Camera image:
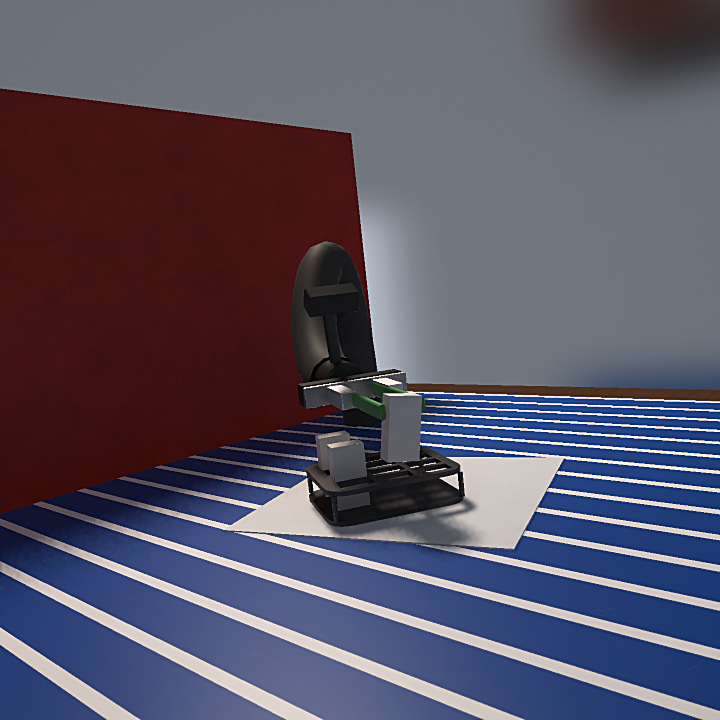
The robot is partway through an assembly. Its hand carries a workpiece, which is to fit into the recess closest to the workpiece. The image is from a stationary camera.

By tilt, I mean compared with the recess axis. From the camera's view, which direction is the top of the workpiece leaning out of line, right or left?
Right
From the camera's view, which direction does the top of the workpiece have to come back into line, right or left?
Left
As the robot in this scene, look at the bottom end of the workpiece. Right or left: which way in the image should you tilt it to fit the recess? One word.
right
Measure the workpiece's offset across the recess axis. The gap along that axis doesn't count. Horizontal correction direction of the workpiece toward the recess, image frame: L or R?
L
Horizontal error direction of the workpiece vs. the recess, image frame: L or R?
R
